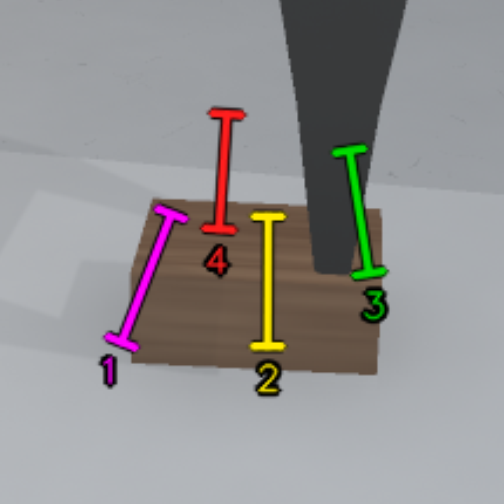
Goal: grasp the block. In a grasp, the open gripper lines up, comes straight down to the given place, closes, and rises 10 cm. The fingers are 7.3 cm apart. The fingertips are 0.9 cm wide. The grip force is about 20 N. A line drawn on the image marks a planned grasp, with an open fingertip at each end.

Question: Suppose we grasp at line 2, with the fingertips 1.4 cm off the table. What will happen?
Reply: It's held firmly, and lifts cleanly.
